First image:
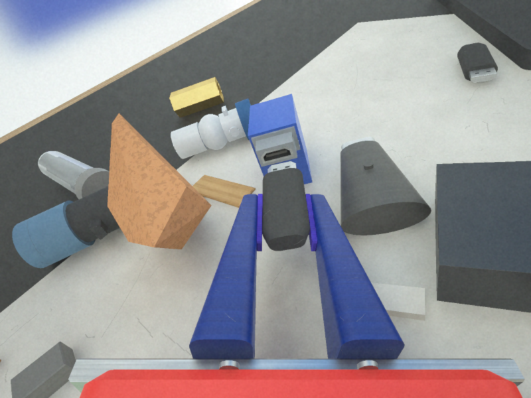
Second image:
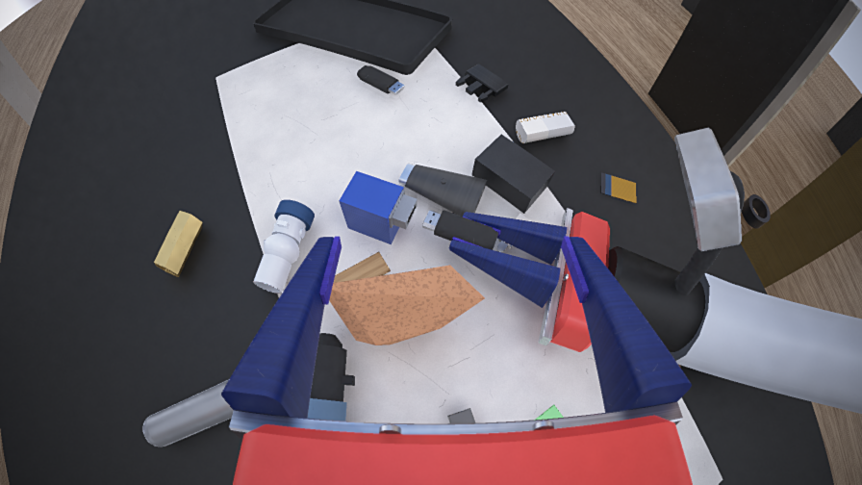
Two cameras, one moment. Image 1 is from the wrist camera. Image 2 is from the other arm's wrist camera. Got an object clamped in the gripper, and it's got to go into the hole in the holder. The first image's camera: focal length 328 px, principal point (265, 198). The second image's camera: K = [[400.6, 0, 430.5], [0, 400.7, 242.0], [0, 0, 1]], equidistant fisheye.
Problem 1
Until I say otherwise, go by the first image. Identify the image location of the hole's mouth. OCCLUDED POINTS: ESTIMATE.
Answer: (276, 154)

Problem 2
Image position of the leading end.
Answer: (281, 166)

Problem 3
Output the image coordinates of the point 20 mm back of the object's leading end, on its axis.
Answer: (283, 192)

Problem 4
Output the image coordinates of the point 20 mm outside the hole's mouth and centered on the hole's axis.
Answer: (277, 178)

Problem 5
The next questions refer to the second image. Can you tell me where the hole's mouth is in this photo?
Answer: (411, 214)

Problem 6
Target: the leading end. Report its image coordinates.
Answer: (426, 217)

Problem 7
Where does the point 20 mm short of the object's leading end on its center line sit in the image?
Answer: (453, 227)

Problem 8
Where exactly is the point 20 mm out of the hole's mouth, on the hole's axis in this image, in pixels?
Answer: (438, 224)

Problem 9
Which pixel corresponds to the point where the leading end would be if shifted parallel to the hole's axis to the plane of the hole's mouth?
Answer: (412, 212)

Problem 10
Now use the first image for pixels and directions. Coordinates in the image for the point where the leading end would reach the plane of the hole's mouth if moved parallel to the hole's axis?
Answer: (281, 155)

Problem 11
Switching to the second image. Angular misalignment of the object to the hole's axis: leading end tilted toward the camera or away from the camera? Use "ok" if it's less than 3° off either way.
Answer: ok

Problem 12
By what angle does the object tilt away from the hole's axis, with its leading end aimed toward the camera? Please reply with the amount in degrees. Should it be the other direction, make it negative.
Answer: 0

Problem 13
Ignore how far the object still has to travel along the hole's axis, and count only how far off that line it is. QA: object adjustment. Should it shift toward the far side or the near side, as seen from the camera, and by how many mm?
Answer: Near side, 2.0 mm

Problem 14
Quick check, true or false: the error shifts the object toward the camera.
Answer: False

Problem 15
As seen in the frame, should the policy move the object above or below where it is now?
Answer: Below

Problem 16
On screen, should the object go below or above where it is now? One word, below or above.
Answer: below
